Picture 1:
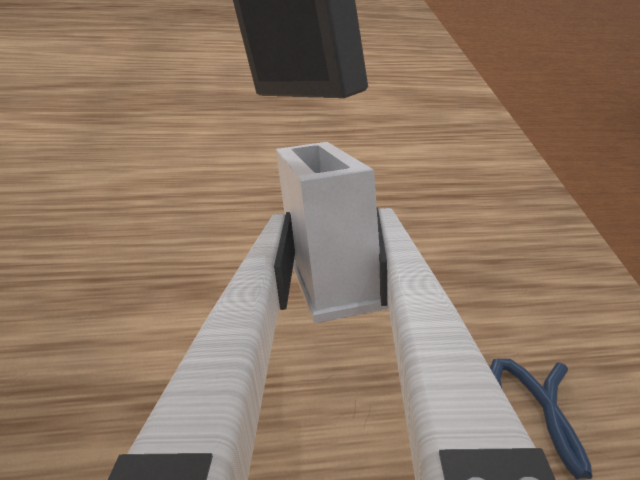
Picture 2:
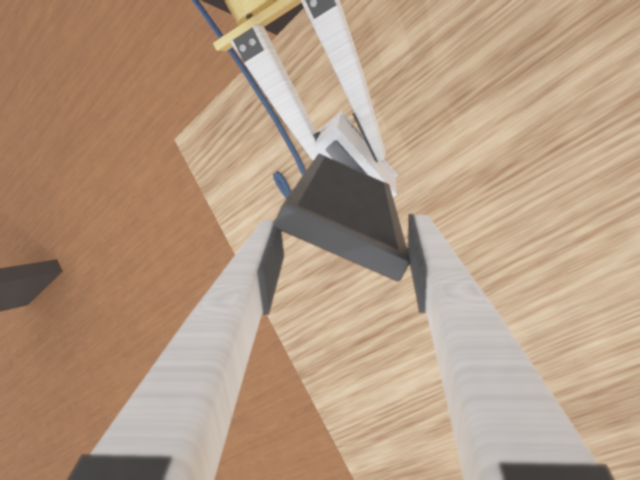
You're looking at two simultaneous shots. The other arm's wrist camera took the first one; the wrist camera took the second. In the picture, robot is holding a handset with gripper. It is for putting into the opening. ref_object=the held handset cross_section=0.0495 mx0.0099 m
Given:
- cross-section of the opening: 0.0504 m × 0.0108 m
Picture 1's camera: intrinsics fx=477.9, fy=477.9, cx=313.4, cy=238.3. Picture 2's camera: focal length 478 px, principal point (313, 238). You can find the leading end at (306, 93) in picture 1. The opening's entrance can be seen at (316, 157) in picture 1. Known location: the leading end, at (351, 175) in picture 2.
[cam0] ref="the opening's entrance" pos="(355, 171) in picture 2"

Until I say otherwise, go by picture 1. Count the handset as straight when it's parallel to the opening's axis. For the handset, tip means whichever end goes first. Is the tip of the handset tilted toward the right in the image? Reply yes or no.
yes
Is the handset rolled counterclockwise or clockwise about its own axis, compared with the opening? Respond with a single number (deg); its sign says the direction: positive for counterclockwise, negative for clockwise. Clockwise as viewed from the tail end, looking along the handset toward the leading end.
24
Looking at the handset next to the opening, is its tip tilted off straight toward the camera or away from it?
Its tip is tilted off away from the camera.
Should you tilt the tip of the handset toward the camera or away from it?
toward
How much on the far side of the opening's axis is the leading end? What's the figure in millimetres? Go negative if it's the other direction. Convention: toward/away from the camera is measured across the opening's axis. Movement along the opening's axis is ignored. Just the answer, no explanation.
-4.6
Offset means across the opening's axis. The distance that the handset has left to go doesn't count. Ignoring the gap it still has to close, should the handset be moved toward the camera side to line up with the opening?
No
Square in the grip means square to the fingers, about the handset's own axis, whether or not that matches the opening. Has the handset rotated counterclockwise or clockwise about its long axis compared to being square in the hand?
clockwise
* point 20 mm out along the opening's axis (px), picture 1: (310, 95)
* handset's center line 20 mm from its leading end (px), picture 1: (292, 25)
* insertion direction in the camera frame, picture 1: [0.11, 0.93, 0.34]
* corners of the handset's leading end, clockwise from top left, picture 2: (319, 154), (388, 185), (383, 196), (314, 165)
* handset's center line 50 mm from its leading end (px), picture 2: (349, 191)
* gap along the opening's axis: 21.1 mm
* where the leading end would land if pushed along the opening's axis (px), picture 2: (352, 165)
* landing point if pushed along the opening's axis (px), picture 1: (314, 159)
